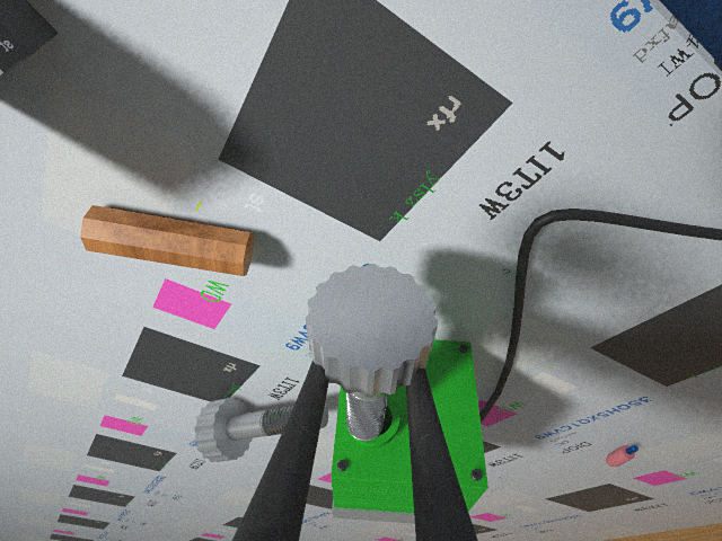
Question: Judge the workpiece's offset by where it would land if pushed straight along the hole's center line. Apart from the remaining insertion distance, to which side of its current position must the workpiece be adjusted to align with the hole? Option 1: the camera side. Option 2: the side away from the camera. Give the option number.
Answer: 2
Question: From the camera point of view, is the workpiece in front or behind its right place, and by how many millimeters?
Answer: In front, 4.5 mm
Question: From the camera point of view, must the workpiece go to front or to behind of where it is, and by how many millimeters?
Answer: To behind, 4.5 mm
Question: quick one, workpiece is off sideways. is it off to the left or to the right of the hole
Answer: to the left
